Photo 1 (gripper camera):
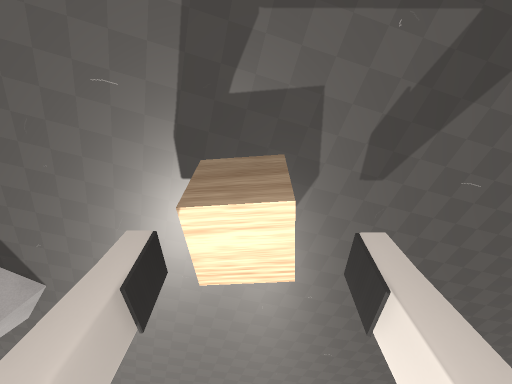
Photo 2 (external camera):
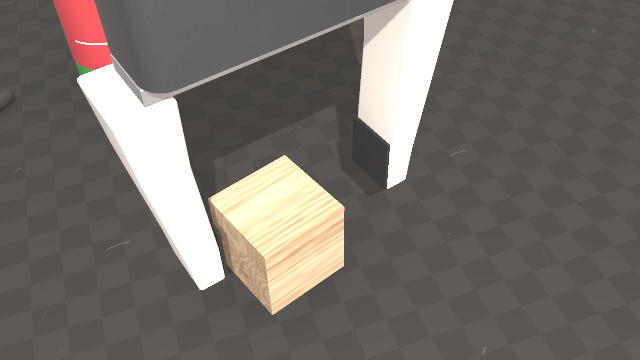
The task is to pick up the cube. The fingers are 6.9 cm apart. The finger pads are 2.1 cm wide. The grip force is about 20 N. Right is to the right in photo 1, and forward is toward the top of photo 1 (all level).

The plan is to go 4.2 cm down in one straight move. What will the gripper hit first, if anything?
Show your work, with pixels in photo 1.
Path of the gripper's tip: (255, 253) to (256, 194)
Height above the table: 3.3 cm to -0.9 cm
After 3.4 cm, a finger hits the table at (330, 185).
Answer: The table
